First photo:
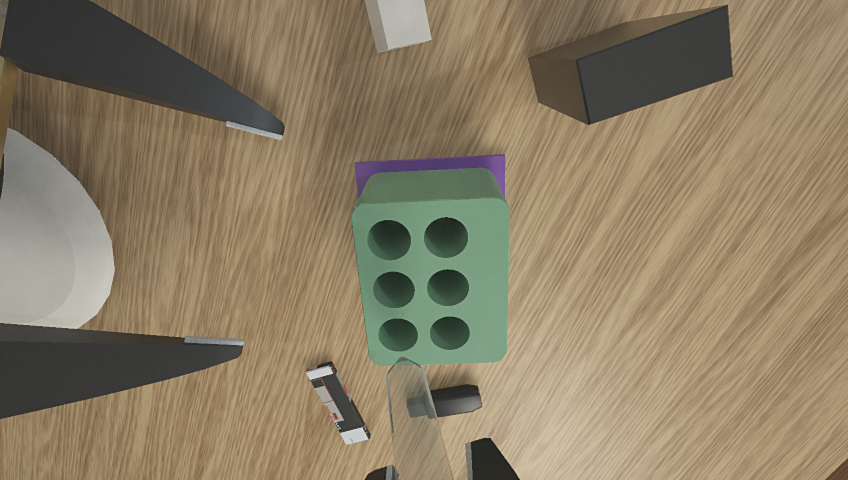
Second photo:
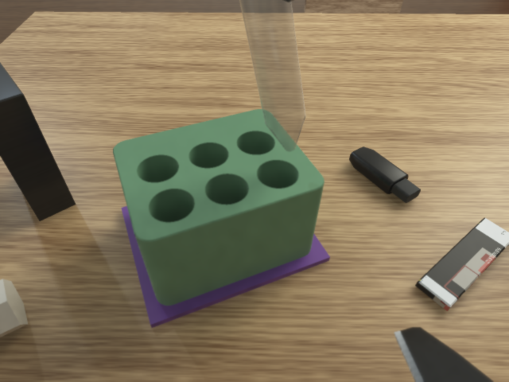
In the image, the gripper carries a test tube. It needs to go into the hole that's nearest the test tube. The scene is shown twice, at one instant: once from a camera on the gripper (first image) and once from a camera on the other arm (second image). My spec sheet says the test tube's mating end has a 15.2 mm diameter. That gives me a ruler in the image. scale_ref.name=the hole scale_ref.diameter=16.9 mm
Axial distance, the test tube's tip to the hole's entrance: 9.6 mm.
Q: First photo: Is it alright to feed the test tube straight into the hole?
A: No. Tilt the test tube's rear end 8.1 degrees left and 10.6 degrees away from the camera, pivoting on its leading end. Shift the test tube 2.9 mm left and 5.4 mm toward the camera. Then slide it straight in.
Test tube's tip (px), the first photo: (402, 360)
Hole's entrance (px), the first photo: (398, 335)
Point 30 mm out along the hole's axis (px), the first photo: (391, 384)
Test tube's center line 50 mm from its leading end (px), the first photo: (418, 445)
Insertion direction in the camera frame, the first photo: [0.02, -0.39, 0.92]
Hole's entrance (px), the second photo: (277, 173)
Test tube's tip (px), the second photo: (290, 148)
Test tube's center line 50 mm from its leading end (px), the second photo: (267, 15)
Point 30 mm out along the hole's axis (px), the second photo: (282, 109)
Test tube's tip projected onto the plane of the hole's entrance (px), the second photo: (288, 166)
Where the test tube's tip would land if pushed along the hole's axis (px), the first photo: (403, 346)
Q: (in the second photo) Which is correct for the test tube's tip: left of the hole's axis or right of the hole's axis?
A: Right
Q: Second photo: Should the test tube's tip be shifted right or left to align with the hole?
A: Left
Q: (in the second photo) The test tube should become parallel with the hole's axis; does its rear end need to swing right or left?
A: Right
